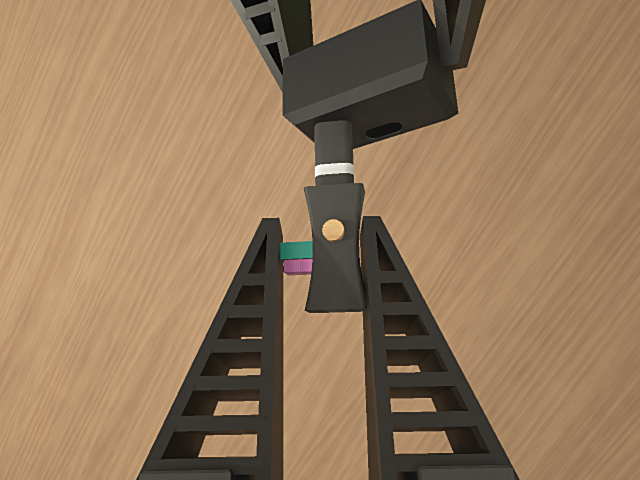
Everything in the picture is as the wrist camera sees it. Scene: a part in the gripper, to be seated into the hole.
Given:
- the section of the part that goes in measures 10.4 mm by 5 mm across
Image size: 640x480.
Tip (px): (333, 125)
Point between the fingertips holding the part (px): (321, 227)
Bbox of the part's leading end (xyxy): [315, 120, 351, 129]
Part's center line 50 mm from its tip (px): (337, 308)
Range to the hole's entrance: 14.7 cm
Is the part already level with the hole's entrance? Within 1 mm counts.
Yes
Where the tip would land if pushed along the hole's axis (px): (333, 123)
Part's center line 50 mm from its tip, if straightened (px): (338, 304)
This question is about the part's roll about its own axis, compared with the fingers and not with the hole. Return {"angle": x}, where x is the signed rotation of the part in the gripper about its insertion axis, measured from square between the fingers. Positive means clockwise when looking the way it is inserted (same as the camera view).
{"angle": -9}
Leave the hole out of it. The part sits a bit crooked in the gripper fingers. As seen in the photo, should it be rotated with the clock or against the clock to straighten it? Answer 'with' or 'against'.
with
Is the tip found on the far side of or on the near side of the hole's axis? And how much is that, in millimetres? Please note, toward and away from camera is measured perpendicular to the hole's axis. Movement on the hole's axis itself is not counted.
Near side, 5.6 mm
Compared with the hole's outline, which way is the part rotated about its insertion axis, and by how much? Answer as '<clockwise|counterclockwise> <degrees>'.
clockwise 21
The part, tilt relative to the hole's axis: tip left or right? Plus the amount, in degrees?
Right, 1°
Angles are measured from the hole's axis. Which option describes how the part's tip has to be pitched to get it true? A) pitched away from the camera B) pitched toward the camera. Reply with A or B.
A
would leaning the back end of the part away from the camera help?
no
